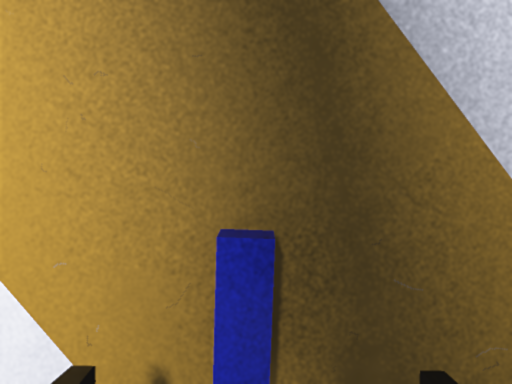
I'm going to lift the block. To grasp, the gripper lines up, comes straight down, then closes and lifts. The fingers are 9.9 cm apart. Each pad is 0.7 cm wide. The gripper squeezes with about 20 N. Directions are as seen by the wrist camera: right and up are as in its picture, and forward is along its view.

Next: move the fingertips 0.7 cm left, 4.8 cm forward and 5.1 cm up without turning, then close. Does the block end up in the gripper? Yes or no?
No
